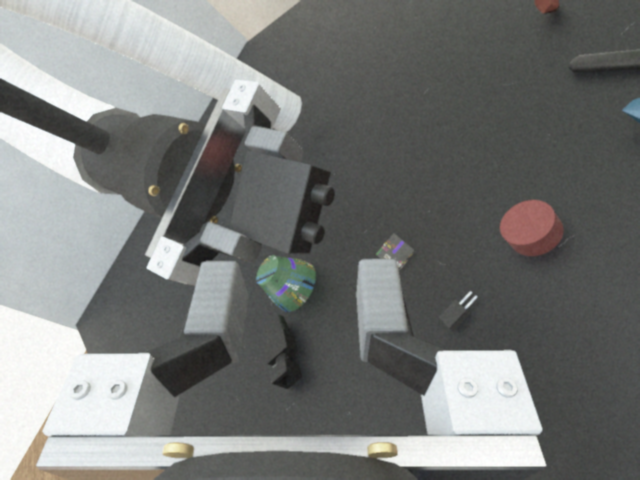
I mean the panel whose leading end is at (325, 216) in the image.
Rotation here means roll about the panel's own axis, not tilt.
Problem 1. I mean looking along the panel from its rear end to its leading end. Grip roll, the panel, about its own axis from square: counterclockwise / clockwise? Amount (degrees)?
16 degrees clockwise

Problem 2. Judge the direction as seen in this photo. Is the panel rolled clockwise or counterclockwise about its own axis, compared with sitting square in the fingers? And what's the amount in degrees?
16 degrees counterclockwise

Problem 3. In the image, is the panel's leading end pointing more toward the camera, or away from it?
toward

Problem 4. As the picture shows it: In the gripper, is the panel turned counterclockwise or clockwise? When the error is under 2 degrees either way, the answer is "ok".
counterclockwise

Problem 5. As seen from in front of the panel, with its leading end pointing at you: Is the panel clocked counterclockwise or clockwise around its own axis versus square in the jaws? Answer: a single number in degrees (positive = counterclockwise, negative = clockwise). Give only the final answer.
16
